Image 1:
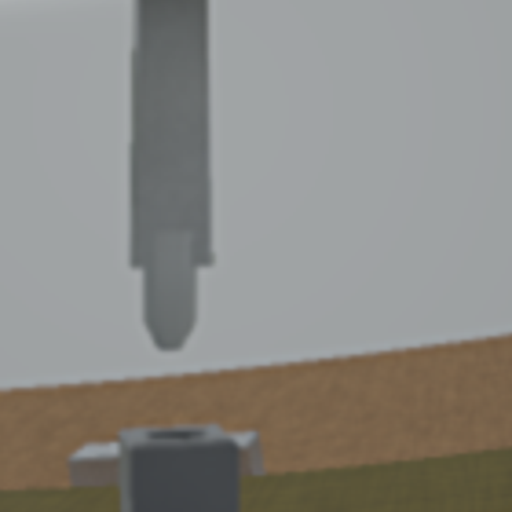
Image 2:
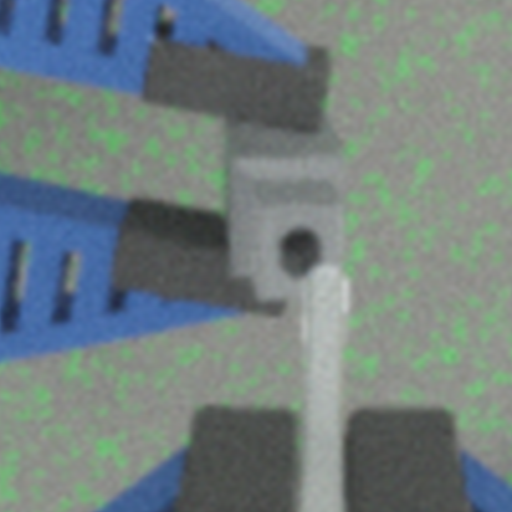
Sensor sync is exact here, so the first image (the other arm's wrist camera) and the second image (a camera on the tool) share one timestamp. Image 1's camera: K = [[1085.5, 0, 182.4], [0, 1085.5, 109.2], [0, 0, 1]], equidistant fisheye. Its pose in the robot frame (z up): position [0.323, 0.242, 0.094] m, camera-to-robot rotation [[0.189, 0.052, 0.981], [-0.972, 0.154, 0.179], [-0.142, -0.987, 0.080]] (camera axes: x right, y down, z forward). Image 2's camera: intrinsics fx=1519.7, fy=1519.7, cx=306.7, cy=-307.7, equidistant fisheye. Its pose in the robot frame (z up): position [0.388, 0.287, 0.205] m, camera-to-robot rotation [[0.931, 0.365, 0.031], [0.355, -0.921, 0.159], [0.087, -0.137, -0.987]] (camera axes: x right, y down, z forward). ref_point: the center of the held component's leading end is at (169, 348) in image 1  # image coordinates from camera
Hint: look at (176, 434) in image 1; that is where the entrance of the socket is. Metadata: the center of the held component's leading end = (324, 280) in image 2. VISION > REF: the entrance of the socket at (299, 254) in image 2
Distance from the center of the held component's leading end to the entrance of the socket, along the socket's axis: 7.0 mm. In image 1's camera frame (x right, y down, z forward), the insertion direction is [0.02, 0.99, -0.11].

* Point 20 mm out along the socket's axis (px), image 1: (171, 192)
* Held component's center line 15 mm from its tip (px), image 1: (170, 168)
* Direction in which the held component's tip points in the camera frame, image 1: [0.00, 1.00, 0.00]
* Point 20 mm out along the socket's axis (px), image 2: (324, 345)
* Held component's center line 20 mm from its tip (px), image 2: (323, 383)
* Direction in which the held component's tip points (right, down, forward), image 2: [0.01, 0.01, 1.00]
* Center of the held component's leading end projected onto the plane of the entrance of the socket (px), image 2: (316, 251)
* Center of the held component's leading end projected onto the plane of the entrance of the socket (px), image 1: (171, 431)
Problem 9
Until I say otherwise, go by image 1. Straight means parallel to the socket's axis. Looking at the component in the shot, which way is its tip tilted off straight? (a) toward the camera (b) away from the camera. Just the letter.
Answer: b
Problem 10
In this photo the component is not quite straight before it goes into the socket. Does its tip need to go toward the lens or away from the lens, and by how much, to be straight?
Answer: Toward the lens, 6°
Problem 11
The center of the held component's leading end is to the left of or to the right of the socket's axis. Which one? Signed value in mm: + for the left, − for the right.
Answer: 0.4
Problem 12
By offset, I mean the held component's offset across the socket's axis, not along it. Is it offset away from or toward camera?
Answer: Away
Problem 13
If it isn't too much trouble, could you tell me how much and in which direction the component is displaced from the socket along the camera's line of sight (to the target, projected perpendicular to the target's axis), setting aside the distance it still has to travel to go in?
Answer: 1.4 mm away from the camera
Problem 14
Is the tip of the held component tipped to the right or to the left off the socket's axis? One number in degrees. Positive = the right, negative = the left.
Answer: -1
